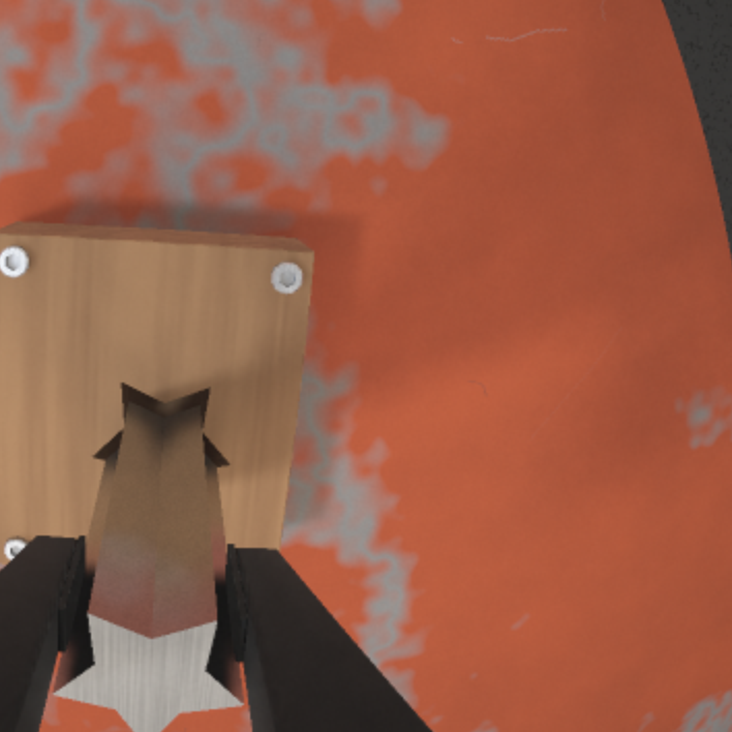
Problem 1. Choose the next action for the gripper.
Move the grasped star-shaped peg 1.5 mm toward the camera. Then guide it straight in.
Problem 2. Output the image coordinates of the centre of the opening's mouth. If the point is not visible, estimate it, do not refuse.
(162, 441)
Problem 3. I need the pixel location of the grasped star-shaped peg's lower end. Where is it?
(162, 447)
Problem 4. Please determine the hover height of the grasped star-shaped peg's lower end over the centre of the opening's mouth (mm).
0.2 mm
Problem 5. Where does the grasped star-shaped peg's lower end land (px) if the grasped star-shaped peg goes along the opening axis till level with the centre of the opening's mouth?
(162, 447)
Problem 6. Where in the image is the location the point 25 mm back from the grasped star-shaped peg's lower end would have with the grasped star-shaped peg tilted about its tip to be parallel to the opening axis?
(158, 502)
